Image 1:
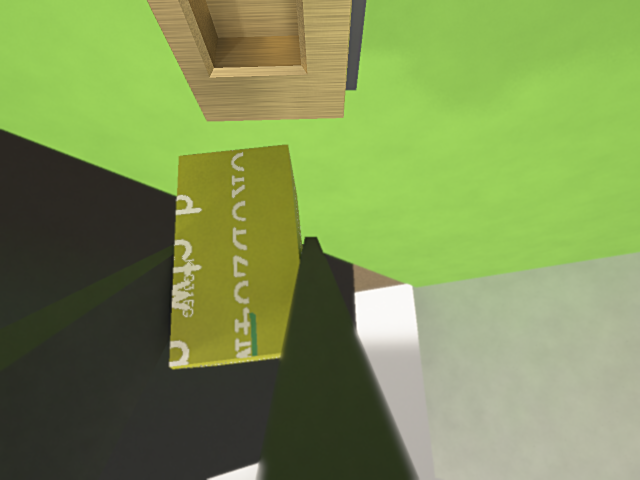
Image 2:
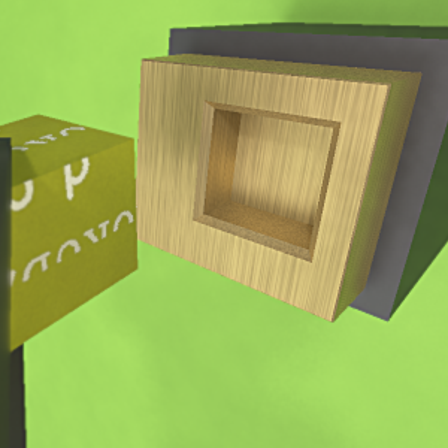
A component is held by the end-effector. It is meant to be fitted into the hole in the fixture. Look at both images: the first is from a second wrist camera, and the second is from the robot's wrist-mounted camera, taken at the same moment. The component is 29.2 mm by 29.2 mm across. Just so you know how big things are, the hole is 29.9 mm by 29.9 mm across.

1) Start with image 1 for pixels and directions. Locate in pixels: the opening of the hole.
(247, 28)
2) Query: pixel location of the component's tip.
(246, 177)
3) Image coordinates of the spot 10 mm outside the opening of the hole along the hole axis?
(244, 52)
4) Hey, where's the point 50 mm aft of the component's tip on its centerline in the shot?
(253, 346)
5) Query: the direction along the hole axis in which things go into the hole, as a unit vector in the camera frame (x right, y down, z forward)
[-0.02, -0.93, 0.36]
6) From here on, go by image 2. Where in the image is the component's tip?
(88, 188)
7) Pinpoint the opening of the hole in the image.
(255, 178)
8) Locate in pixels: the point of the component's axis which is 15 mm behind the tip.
(34, 213)
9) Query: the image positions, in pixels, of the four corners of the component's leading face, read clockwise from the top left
(41, 116), (134, 139), (137, 265), (54, 224)
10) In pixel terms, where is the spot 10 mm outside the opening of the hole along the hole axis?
(234, 188)
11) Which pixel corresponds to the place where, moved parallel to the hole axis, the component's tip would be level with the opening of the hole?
(190, 153)
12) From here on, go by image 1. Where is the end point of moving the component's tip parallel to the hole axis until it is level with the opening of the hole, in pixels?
(253, 82)
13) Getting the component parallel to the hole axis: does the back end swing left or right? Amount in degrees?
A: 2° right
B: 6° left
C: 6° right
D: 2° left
B
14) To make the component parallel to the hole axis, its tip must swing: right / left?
right
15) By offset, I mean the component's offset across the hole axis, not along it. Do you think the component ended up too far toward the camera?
No
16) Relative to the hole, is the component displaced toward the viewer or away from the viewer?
Away from the viewer
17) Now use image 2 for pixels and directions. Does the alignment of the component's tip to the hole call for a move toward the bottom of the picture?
yes
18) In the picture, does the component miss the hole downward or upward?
It misses upward in the picture.
